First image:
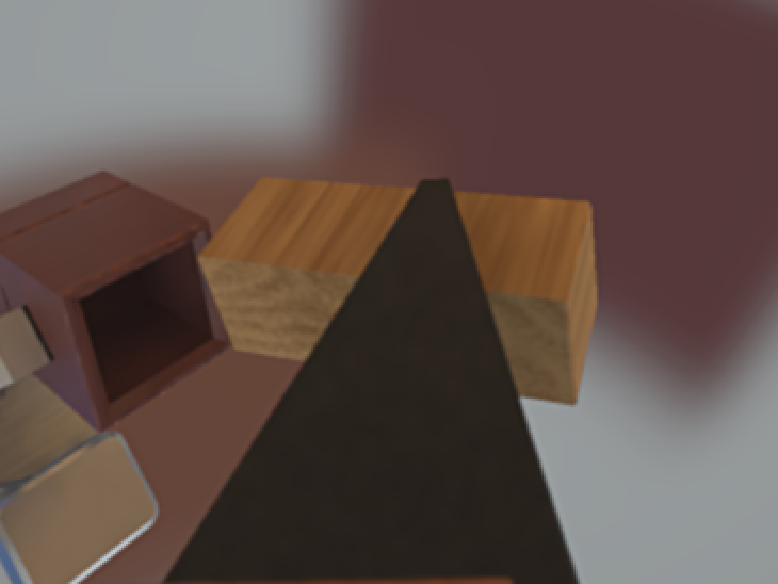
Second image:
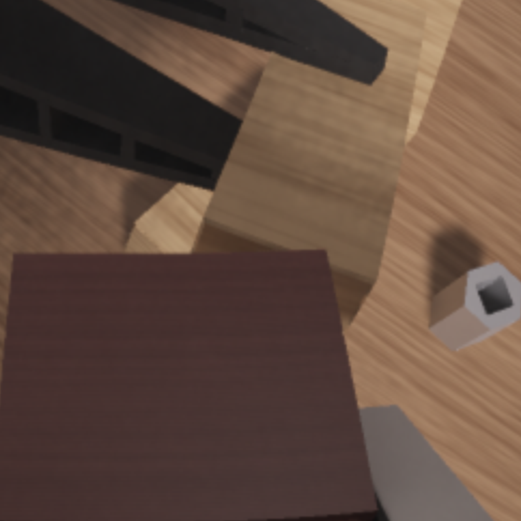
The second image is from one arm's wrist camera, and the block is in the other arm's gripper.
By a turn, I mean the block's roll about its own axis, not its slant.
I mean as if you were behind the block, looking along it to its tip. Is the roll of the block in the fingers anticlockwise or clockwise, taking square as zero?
anticlockwise

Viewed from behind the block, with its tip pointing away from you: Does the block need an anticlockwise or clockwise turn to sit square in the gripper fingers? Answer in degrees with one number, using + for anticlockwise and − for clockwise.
-10
